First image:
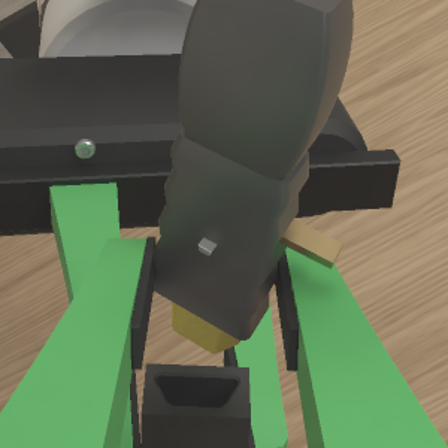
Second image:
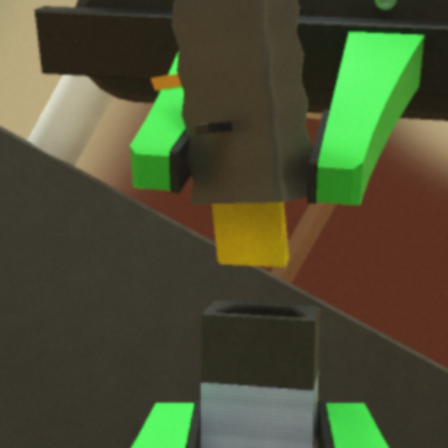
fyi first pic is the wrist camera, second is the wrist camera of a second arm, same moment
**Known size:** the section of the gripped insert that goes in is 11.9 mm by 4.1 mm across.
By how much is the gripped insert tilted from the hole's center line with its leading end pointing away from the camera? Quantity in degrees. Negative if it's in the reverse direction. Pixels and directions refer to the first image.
-1

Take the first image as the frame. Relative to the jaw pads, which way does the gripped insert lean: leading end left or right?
Left

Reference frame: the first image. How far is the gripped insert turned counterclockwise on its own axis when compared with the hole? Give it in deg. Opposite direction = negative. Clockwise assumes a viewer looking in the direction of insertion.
-28

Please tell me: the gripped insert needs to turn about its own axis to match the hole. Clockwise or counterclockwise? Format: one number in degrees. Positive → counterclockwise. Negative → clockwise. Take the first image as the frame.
28

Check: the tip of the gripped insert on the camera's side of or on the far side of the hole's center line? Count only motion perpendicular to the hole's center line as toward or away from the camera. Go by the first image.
Far side

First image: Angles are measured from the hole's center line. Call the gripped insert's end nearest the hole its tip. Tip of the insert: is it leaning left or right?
Left.

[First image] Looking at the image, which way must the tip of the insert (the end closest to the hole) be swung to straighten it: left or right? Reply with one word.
right
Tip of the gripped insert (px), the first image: [199, 333]
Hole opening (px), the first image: [196, 390]
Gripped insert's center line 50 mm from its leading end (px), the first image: [265, 54]
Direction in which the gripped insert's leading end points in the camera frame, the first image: [-0.16, 0.84, 0.51]
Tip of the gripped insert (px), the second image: [259, 262]
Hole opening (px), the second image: [262, 310]
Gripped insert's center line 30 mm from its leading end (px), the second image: [237, 44]
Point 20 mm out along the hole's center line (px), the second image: [264, 172]
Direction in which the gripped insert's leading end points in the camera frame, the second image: [0.10, 0.99, 0.08]
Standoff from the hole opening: 7.8 mm
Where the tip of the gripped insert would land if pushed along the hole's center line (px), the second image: [258, 317]
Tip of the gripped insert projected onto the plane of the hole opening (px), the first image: [197, 365]
